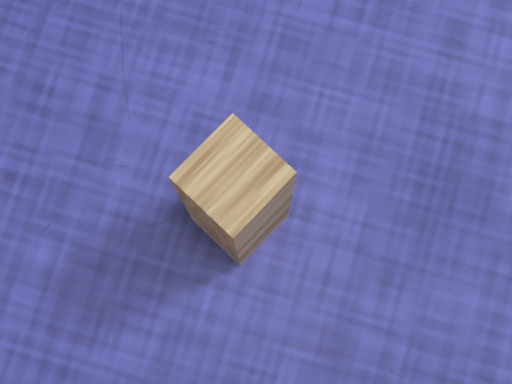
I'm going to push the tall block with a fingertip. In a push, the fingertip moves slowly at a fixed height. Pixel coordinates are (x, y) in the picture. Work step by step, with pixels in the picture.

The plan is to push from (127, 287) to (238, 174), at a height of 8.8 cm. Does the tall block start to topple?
Center of mass: (237, 199)
The push is 8.8 cm up, and the edge of the base is 1.5 cm past the center of mass.
Tipping takes table friction over about 0.2, and most tables have more.
Answer: Yes
